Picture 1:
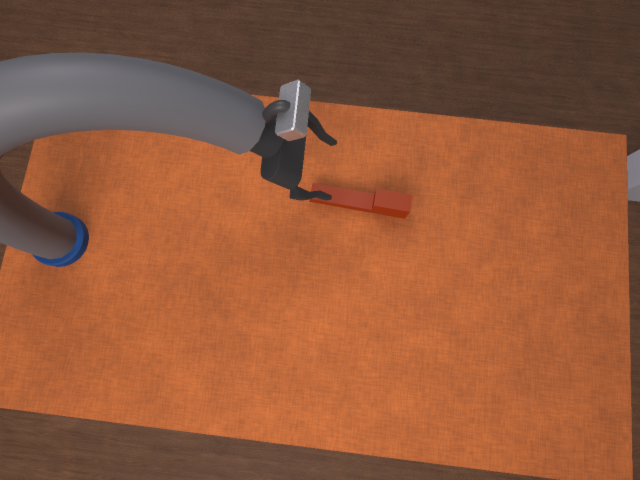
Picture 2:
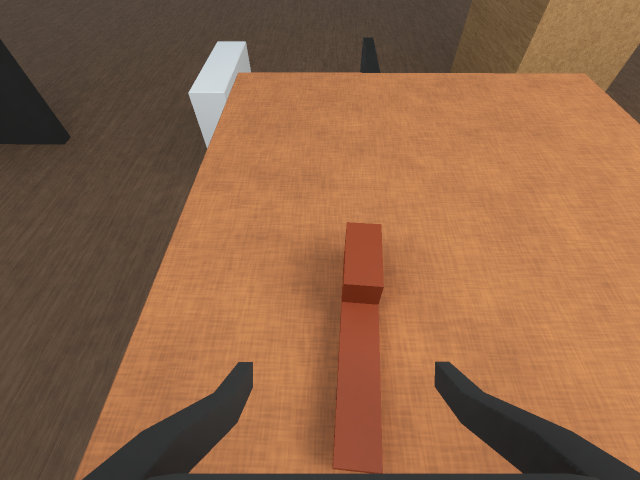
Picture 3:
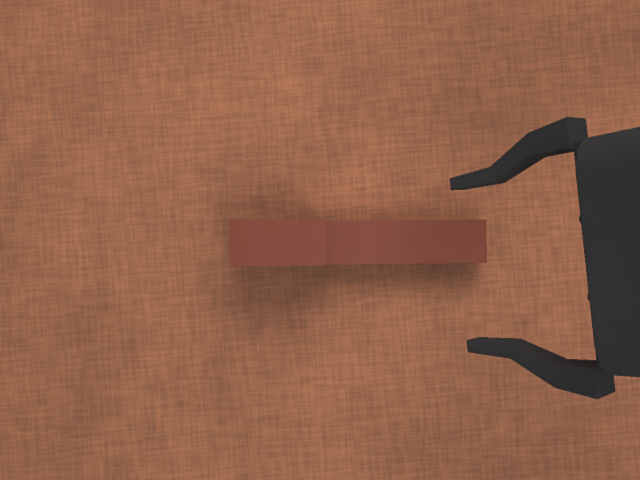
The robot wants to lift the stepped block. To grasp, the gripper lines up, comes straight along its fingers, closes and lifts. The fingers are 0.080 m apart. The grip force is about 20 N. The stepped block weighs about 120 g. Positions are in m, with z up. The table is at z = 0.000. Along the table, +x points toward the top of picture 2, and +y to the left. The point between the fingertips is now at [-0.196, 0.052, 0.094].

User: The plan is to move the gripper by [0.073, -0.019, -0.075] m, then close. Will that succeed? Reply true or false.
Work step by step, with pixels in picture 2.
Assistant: Open fingertips: [306, 302] and [410, 302]
Their height above the table: 0.019 m
Way in: clear.
The fingers overlap it by 0.009 m from their tips.
Width at the pads: 0.028 m
Once gripped, the pads press on it about 5° from head-on.
Weight: about 120 g
Center of mass: [359, 309]
The pads can hold that.
Answer: true

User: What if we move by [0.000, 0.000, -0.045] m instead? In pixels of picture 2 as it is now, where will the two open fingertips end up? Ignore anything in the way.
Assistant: [267, 397] and [411, 397]

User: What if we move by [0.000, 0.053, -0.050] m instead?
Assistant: [175, 399] and [316, 399]
